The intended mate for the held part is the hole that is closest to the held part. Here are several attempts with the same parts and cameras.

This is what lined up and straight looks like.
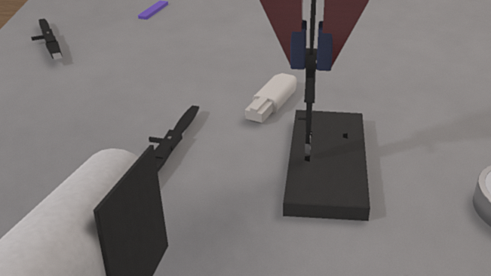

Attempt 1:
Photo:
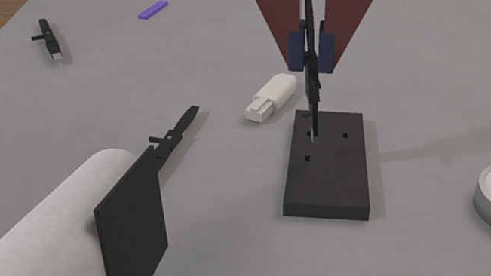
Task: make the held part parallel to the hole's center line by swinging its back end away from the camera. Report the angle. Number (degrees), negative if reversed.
+15
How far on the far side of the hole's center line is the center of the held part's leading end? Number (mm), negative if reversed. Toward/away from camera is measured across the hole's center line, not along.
0
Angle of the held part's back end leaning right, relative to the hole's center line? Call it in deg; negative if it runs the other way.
-4
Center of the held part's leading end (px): (314, 140)

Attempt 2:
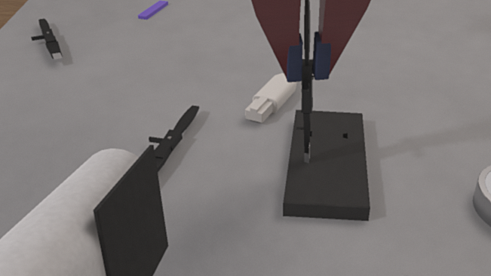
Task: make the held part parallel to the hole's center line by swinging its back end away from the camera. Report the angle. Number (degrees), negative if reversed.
+1
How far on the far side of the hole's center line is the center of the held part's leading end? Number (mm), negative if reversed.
-2
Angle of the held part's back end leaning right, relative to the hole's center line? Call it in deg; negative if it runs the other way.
-2
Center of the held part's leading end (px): (307, 160)
